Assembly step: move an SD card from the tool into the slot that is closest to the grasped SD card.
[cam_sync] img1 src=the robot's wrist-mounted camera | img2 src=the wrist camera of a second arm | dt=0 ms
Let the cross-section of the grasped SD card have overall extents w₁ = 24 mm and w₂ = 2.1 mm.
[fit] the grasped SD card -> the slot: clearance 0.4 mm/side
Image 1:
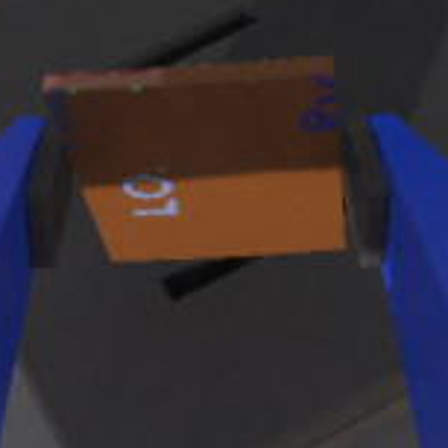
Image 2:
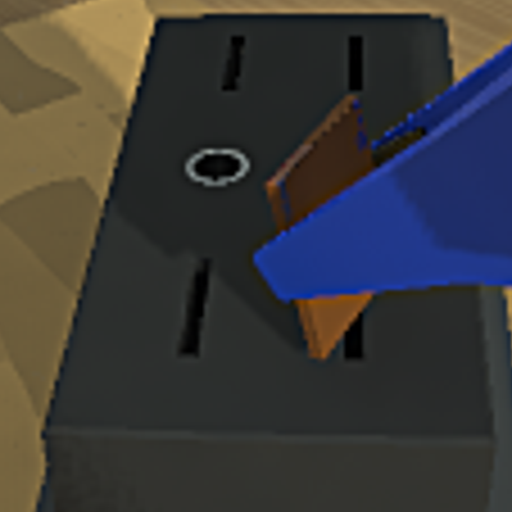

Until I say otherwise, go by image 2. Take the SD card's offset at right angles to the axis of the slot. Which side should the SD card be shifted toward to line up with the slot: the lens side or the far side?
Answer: the far side

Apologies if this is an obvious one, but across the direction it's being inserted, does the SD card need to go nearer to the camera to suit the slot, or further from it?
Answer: further

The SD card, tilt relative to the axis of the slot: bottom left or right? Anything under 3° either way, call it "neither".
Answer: Right

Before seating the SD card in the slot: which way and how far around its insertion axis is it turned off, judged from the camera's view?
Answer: clockwise 28°
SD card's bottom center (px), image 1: x=227, y=249
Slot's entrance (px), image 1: x=270, y=235
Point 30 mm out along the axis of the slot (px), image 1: x=274, y=131
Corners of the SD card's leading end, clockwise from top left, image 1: x=113, y=244, x=343, y=231, x=345, y=249, x=112, y=261
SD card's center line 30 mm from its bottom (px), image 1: x=189, y=88
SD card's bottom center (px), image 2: x=355, y=311
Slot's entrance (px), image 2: x=354, y=308
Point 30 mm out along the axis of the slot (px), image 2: x=356, y=149
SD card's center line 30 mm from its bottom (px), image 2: x=316, y=149
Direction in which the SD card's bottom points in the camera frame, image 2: [0.27, 0.82, 0.50]
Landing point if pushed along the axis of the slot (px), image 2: x=354, y=328
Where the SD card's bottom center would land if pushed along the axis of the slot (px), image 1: x=228, y=258
